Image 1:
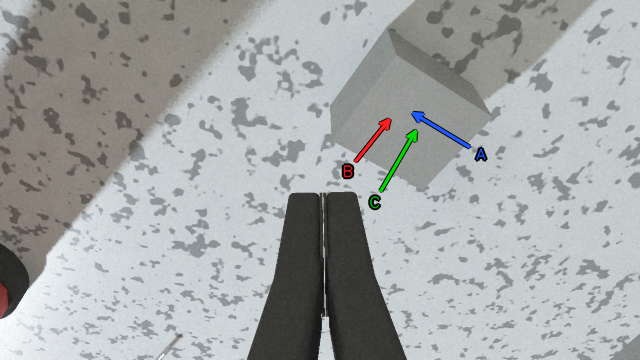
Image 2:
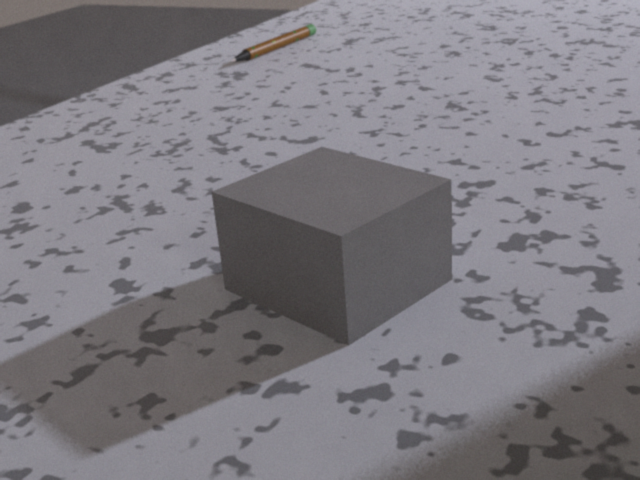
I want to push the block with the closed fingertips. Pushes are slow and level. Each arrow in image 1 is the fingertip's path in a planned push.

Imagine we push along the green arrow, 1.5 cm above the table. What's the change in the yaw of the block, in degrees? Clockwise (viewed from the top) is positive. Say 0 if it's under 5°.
-31
